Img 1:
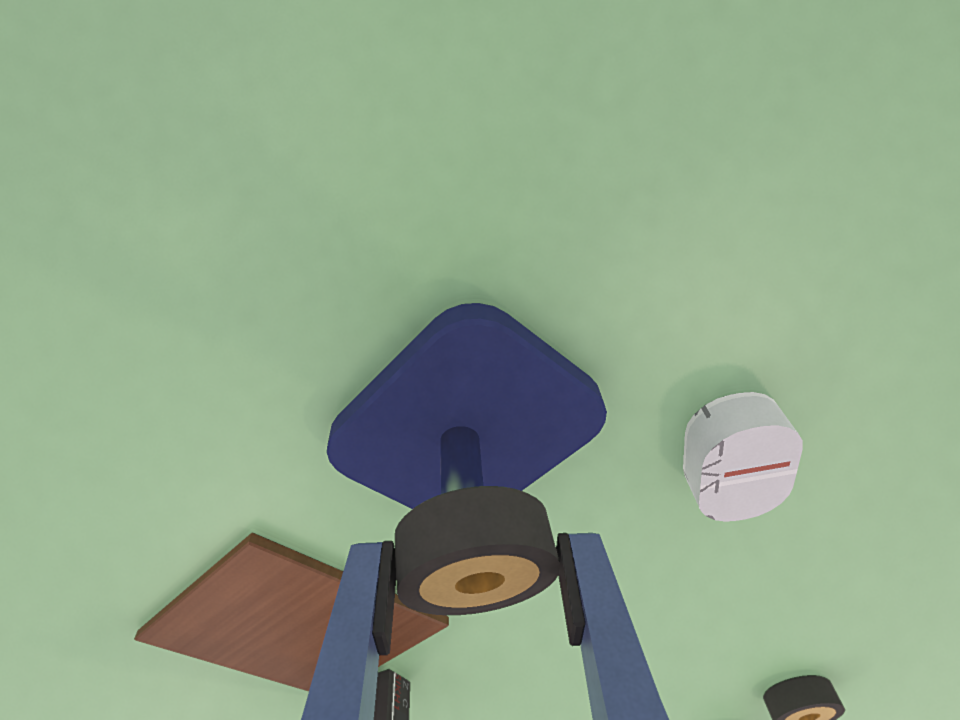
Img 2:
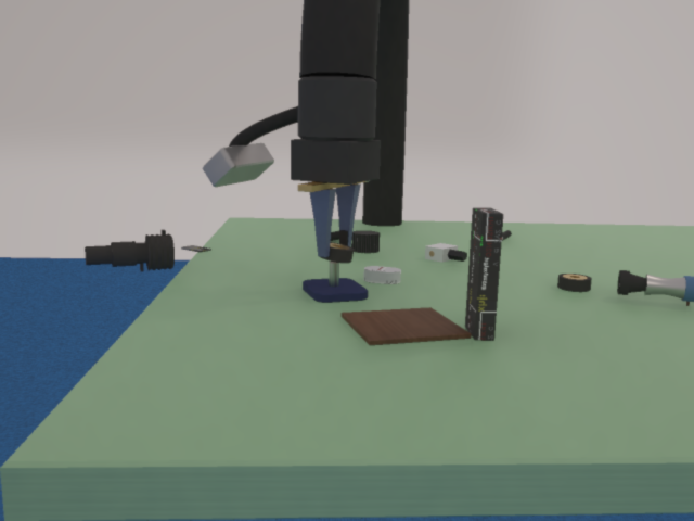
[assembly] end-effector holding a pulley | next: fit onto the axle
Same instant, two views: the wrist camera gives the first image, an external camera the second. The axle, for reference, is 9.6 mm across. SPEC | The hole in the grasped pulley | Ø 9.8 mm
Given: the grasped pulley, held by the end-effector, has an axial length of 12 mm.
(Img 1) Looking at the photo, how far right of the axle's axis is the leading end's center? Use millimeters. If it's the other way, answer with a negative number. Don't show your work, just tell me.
1.5

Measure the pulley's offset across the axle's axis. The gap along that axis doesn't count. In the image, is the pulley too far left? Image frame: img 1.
No

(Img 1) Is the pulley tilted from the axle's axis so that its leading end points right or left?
Left

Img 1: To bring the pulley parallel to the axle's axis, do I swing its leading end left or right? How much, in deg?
Right, 5°

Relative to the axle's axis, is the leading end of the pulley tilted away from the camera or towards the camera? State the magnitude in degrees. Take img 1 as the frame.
Towards, 9°

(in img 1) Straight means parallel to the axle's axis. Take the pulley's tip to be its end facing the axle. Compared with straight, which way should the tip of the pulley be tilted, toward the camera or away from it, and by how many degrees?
Away from the camera, 9°
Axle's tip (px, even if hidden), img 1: [463, 516]
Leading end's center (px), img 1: [471, 525]
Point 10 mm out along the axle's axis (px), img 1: [466, 557]
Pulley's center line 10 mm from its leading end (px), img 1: [478, 572]
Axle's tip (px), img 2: [334, 262]
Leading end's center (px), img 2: [334, 258]
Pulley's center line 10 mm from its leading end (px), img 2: [336, 248]
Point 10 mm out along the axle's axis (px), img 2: [334, 251]
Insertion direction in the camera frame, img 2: [-0.03, 0.98, 0.19]
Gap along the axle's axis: 2.8 mm
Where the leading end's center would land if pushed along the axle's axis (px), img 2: [334, 261]
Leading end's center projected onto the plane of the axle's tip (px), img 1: [470, 514]

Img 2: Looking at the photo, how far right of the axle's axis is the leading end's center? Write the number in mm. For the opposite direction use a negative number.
0.2
